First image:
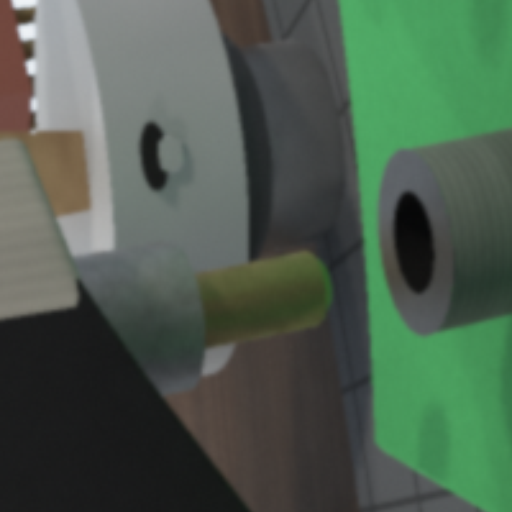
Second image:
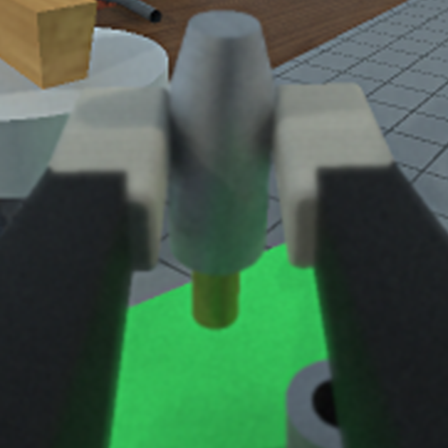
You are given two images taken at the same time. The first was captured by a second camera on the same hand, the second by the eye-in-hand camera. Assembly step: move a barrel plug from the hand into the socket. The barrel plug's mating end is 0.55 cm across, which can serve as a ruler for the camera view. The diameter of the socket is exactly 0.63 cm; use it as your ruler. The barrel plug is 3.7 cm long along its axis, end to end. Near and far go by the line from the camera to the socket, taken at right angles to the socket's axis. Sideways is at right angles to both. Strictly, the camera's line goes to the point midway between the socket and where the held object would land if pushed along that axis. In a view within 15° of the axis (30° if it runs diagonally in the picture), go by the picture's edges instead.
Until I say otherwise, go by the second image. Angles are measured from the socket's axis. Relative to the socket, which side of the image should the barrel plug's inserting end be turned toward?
Right
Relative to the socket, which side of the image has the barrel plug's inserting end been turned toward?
Left
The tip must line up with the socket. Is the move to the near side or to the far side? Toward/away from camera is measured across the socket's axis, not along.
near side
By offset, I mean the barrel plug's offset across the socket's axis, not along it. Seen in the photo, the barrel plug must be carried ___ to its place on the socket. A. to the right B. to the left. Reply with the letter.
A
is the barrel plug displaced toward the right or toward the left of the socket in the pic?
toward the left
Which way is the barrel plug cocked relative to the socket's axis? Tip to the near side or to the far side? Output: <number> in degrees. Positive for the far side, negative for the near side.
5
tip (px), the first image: [320, 286]
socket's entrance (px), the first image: [414, 242]
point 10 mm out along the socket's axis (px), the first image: [258, 272]
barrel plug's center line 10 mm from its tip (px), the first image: [191, 312]
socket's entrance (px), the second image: [342, 403]
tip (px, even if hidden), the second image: [215, 316]
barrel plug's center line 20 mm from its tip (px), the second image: [219, 171]
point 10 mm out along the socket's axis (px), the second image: [346, 319]
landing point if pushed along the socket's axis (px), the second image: [215, 319]
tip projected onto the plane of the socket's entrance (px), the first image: [324, 285]
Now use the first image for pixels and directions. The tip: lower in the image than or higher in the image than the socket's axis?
lower
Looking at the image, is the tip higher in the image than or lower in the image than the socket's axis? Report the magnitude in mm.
2 mm lower
